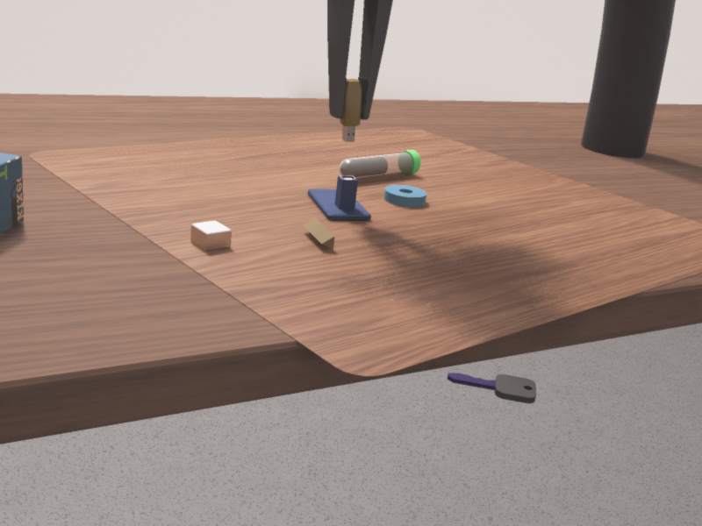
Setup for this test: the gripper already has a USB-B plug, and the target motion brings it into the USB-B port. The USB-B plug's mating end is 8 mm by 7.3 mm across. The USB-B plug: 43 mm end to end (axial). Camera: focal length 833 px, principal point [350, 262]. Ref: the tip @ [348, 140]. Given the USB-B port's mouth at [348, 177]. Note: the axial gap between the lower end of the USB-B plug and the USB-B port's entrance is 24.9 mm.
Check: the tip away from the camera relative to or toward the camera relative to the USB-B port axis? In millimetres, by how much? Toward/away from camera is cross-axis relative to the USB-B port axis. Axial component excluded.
Unclear from this view: probably between 3 mm away and 15 mm away. A closer look or another angle would help.

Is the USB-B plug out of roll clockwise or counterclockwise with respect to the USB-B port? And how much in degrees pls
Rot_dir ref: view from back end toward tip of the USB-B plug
Hard to tell from this view: somewhere between 23° clockwise and 18° counterclockwise. I'd look again from closer, or from another side.

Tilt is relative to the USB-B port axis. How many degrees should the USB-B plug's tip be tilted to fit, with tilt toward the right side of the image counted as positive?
-3°

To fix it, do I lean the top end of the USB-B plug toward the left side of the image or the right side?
Right side
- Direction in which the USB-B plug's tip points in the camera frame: [-0.05, 0.90, 0.43]
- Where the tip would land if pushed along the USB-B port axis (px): [345, 174]
